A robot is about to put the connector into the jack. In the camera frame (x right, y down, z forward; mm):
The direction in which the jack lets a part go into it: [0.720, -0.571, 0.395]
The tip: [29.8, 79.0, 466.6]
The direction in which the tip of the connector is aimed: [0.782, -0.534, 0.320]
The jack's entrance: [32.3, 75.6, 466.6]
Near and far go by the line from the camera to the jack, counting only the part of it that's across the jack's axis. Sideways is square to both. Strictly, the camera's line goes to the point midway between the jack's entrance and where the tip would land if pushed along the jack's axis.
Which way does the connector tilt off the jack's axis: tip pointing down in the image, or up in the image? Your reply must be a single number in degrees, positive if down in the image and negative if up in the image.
5
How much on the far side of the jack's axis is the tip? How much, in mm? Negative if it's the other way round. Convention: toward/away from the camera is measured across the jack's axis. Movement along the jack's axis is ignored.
1.8
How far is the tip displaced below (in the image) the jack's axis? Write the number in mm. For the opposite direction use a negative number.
0.8
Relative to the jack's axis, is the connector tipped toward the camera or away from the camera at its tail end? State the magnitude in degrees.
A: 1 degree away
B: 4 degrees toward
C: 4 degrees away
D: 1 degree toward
C
